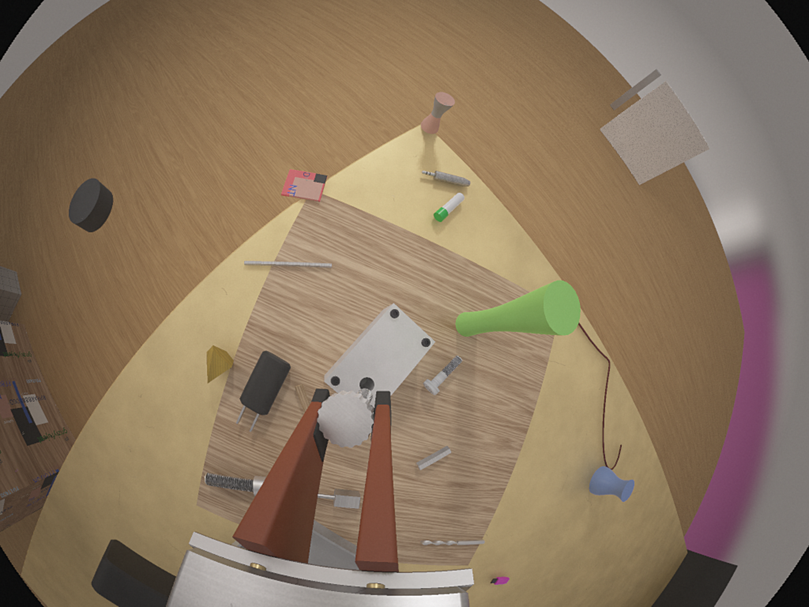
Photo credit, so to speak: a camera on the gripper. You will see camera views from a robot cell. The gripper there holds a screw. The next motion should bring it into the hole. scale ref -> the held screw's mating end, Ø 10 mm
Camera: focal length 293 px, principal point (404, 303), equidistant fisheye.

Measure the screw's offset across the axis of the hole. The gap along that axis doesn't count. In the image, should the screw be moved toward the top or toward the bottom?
Top
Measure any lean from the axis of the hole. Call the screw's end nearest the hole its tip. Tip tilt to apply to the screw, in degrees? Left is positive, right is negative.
+15°
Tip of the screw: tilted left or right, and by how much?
Right by 15°
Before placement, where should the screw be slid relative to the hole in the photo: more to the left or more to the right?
It should be slid more to the right.
